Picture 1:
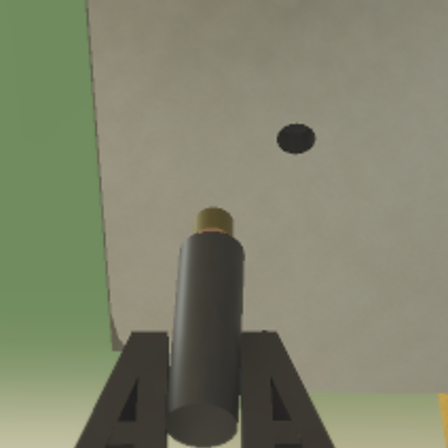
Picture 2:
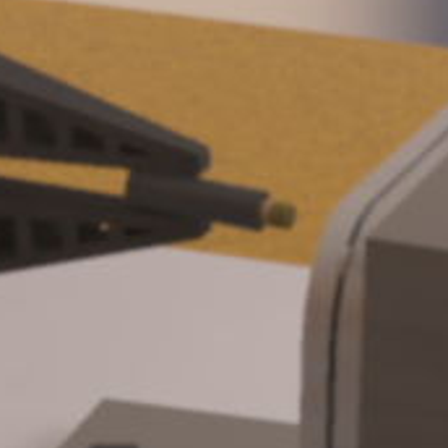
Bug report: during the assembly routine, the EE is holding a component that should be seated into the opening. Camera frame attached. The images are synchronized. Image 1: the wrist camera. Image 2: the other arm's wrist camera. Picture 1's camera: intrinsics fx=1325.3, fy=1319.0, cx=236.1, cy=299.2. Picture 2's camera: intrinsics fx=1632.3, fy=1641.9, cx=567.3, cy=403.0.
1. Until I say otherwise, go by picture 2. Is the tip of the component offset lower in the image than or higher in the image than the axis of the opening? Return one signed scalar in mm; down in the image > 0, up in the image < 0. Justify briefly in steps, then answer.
Tip at [291, 217], opening at [396, 283]
Gap along the axis ≈ 18.7 mm
Pushed straight in, it lands at [394, 233]
Its miss has a component of 49.8 px up in the image
Scale that way ≈ 5.79 px/mm
Offset = 49.8 / 5.79 = 8.6 mm
Answer: -8.6

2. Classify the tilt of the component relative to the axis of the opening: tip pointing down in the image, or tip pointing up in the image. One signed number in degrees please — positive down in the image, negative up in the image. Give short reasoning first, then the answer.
Tip at [291, 217]
20 mm back along its center line: [185, 196]
If it were straight, that would be at [183, 200]
The difference has a component of 5.0 px up in the image
At about 5.75 px/mm, that's 5.0 / 5.75 = 0.9 mm
Its rear end leans asin(0.9 / 20) = 3° that way, so its tip points down in the image
Answer: 3

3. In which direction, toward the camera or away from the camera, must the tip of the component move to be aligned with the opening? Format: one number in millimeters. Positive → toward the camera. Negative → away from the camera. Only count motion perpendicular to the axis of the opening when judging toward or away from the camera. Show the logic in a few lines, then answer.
Picture 2: tip at [291, 217], opening at [396, 283]
Picture 1: tip at [214, 221], opening at [296, 139]
Let g be the gap along the axis, d the offset away from picture 2's camera, and s the offset downward in picture 2
s ≈ -8.6 mm
In picture 2 it looks 19.6 mm out along the axis: 0.97 g - 0.26 d = 19.6
In picture 1 it looks 8.9 mm out along the axis: 0.62 g + 0.75 d - 0.22 s = 8.9
Solving: g = 18.6 mm, d = -6.0 mm
Answer: -6.0

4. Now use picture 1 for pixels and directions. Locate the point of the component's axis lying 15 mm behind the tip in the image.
[208, 317]

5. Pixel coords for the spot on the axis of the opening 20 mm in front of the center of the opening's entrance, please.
[301, 246]

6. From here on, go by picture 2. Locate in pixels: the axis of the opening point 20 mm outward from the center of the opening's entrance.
[288, 266]

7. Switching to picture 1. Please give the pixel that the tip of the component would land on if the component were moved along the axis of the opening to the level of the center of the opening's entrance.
[215, 121]

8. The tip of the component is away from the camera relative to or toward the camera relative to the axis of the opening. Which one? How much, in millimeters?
toward, 3.0 mm
